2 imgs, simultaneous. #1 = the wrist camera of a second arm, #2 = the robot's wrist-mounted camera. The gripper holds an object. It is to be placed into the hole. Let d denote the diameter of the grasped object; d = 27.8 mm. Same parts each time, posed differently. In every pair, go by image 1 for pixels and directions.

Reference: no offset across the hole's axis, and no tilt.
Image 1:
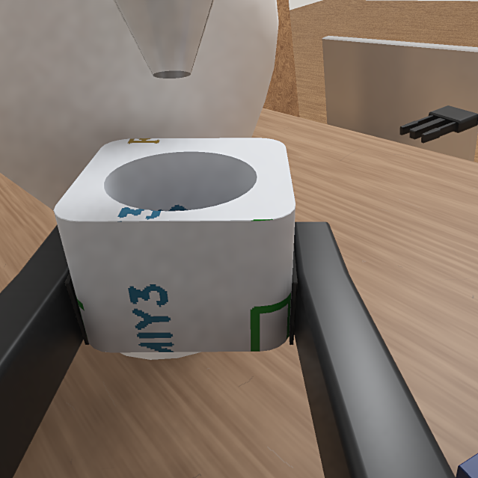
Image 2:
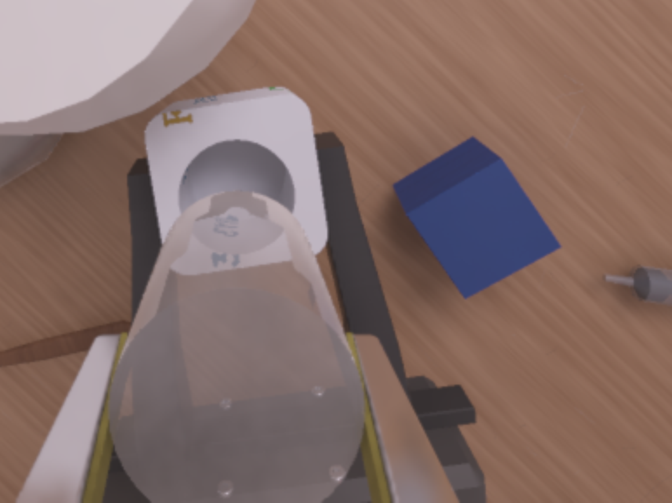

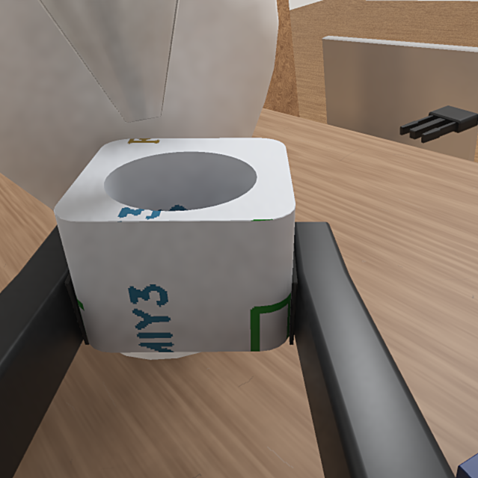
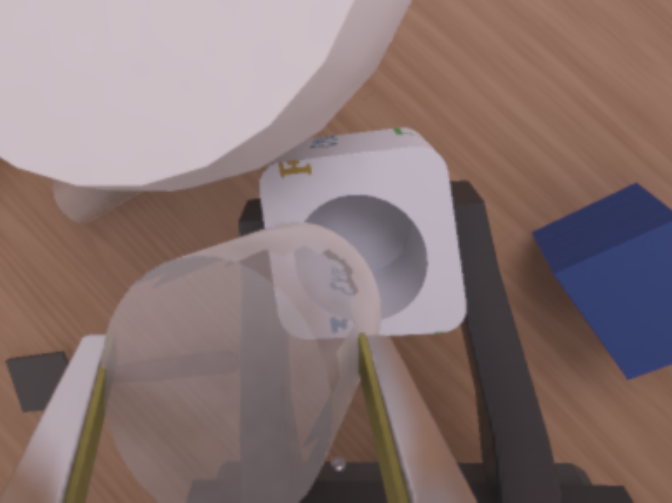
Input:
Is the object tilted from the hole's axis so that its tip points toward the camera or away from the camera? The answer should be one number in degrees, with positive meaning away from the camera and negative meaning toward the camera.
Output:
-15
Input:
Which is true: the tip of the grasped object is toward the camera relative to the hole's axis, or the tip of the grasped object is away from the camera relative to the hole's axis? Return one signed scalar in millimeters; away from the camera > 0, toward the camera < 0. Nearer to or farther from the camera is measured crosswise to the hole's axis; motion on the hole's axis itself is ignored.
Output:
2.3
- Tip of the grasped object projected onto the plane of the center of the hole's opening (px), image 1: (151, 175)

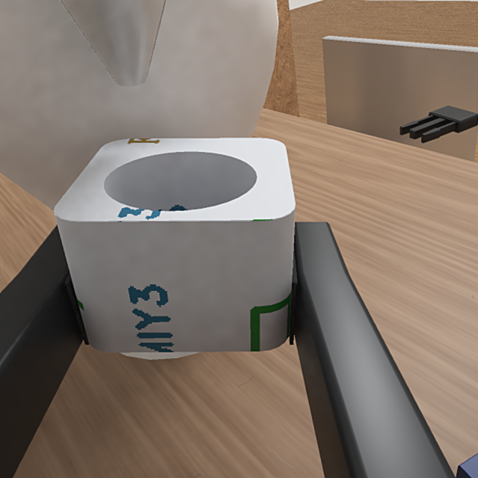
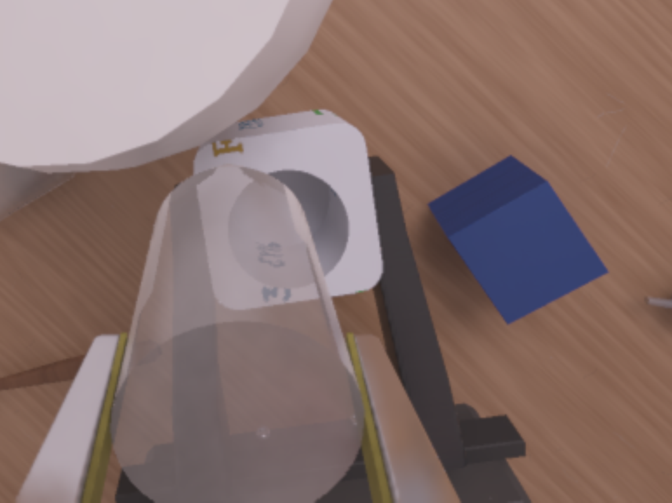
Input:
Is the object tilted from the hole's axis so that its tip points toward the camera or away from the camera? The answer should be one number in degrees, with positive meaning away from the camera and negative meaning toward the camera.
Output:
11
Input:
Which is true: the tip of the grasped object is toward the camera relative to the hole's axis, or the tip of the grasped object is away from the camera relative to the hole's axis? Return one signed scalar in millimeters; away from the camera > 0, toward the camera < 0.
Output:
21.2
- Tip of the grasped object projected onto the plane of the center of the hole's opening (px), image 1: (140, 146)

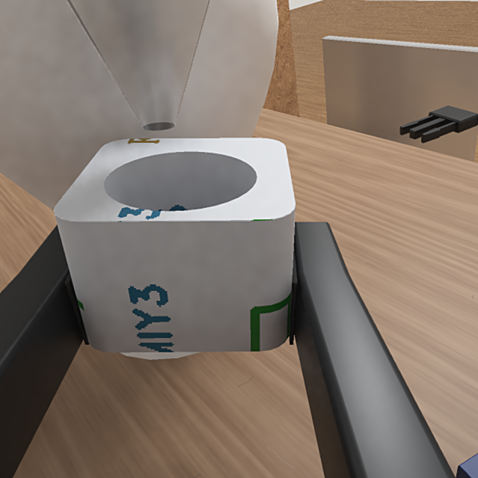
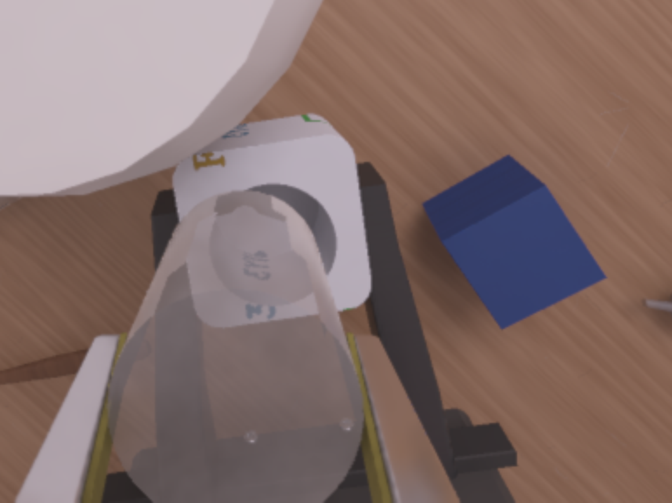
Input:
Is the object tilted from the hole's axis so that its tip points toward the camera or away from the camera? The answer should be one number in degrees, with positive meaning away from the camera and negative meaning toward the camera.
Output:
-3
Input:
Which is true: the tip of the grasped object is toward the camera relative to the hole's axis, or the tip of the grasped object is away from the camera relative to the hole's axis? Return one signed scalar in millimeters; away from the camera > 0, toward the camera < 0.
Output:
10.9
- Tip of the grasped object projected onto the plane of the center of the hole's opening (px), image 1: (162, 160)

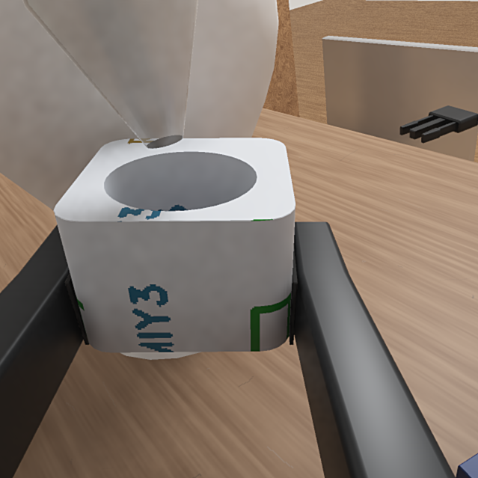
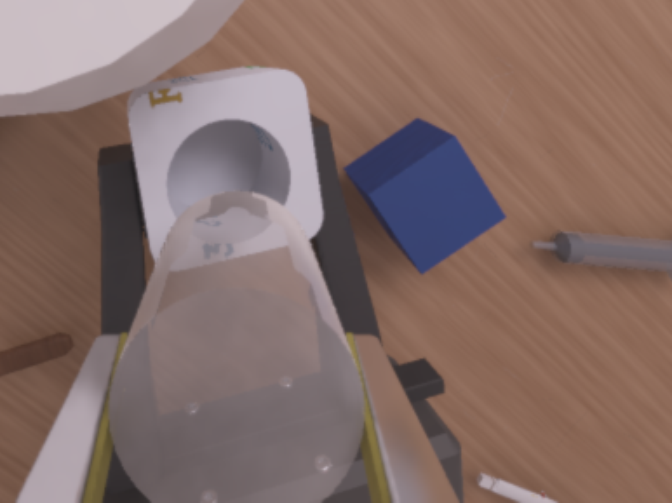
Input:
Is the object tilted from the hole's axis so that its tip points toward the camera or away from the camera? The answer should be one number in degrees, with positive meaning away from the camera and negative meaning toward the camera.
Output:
-4
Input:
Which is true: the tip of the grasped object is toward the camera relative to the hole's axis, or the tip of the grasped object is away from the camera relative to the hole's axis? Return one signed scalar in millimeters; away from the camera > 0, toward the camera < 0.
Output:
-6.3
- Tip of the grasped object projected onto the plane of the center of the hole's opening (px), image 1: (170, 190)

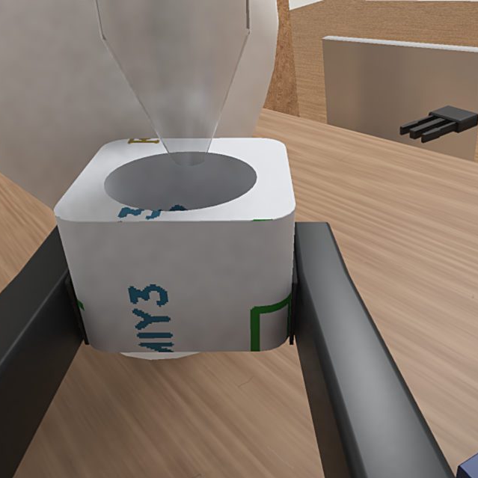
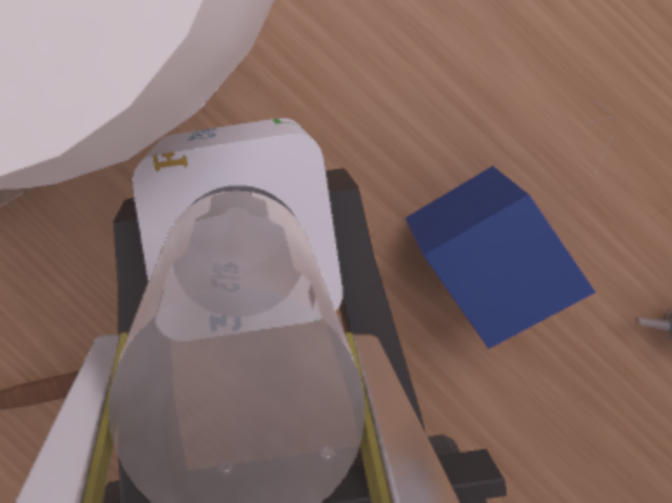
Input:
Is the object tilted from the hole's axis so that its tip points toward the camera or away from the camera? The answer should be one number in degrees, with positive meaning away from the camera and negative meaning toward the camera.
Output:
1
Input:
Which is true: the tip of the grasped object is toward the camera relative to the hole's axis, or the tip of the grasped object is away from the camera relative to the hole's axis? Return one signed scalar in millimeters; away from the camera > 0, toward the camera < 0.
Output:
7.1
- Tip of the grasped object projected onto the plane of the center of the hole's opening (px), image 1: (189, 164)
